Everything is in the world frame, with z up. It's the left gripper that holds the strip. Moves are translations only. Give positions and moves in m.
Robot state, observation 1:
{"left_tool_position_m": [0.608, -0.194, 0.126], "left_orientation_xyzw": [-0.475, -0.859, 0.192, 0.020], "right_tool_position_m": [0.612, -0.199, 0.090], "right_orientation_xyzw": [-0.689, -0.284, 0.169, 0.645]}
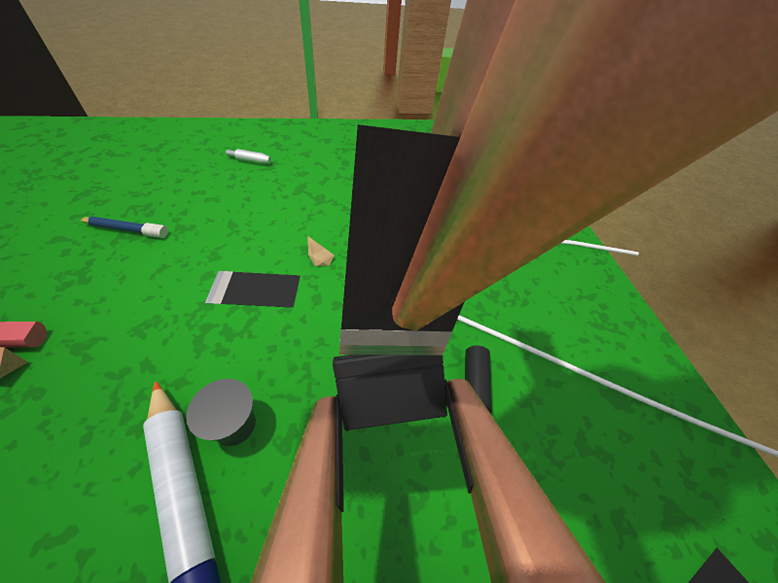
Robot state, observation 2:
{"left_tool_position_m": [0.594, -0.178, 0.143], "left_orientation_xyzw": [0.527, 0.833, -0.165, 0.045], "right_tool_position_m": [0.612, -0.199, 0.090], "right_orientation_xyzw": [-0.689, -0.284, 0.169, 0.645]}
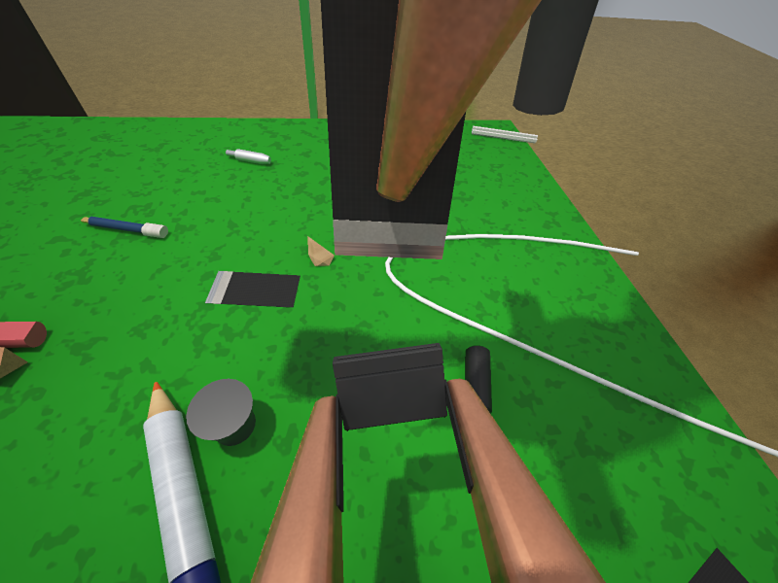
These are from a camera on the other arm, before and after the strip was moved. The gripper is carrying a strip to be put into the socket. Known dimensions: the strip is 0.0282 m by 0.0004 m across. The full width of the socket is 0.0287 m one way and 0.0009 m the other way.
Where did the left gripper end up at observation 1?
[0.608, -0.194, 0.126]

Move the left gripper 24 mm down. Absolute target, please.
[0.594, -0.178, 0.119]
